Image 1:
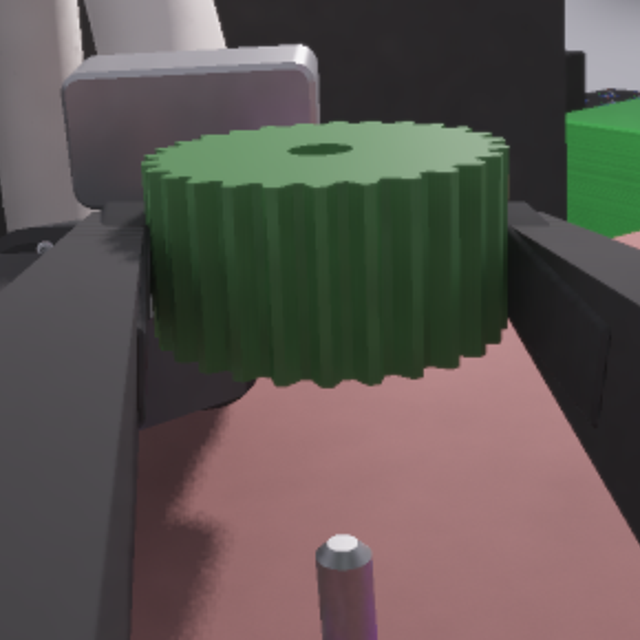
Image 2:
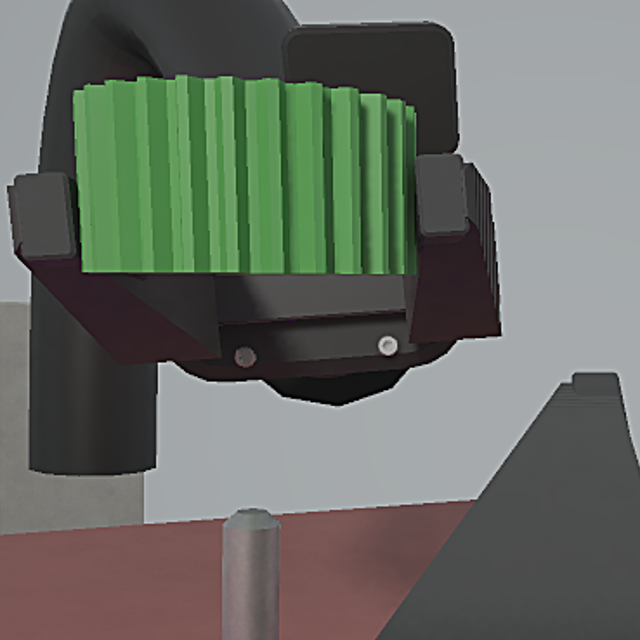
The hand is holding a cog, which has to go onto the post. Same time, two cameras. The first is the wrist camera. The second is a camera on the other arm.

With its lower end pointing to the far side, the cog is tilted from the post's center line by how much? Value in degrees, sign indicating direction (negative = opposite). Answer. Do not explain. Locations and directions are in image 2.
+1
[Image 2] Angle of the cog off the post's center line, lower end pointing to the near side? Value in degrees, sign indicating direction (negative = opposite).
-1
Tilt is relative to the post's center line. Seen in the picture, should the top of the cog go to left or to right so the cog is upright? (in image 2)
right
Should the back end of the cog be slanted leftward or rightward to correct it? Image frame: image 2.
It should be slanted rightward.
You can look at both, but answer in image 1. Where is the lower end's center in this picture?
[326, 322]
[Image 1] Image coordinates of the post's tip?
[342, 542]
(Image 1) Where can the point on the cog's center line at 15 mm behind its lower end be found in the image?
[322, 204]
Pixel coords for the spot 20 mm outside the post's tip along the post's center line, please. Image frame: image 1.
[332, 405]
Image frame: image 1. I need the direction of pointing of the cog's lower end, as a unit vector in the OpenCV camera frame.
[0.07, 0.96, 0.25]
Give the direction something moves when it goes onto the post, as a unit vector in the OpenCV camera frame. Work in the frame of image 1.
[0.11, 0.96, 0.27]
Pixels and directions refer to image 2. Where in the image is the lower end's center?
[256, 273]
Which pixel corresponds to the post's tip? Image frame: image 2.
[252, 511]
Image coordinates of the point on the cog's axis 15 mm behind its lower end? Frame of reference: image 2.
[253, 159]
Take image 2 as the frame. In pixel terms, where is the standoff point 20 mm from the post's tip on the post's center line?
[253, 364]
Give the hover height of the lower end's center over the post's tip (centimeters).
3.21
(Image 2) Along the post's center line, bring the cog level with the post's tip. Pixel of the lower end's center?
[253, 509]
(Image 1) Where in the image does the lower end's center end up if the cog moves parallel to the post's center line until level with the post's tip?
[343, 549]
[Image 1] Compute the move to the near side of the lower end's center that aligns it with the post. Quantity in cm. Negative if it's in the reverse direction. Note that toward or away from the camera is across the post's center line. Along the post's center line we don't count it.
-0.15
